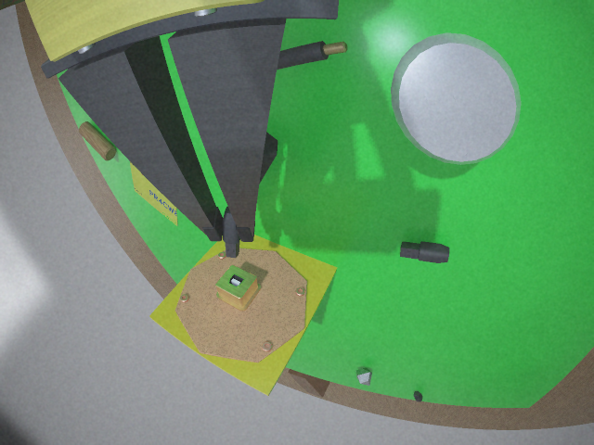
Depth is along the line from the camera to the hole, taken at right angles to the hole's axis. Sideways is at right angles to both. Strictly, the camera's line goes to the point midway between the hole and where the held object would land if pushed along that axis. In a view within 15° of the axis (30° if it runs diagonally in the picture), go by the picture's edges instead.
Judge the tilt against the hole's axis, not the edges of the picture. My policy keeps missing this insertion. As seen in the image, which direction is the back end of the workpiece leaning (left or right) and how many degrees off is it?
Right, 10 degrees

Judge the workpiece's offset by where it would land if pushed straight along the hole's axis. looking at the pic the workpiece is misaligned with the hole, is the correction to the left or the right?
to the left

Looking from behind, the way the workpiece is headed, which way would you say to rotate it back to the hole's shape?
Clockwise.

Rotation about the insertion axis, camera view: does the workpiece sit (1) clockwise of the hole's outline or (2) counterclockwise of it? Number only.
2

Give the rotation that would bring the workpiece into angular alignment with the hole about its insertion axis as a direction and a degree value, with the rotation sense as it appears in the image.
clockwise 26 deg

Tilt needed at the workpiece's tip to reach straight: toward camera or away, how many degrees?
Away, 7°

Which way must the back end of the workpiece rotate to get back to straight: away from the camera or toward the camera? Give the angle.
Toward the camera, 7°

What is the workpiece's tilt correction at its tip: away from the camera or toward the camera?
The tip needs 7° away from the camera.
